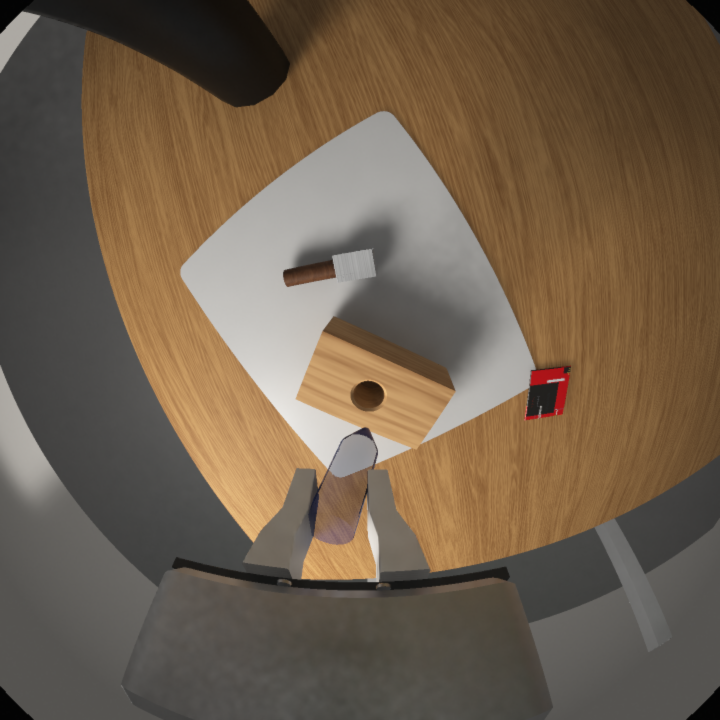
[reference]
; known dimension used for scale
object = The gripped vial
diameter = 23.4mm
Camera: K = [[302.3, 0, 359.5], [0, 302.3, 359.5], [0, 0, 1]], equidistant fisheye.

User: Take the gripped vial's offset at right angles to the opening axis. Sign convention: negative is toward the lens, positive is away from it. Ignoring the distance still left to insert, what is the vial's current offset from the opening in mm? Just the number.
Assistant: 1.6
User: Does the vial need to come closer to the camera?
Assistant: Yes.
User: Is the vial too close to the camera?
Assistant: No.
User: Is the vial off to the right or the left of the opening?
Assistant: It's off to the right.
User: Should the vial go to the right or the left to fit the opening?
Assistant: It should go to the left.
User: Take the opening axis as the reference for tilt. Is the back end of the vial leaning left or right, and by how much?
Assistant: Left, 7°
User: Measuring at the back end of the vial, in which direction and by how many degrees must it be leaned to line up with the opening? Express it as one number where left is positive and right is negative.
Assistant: -7°
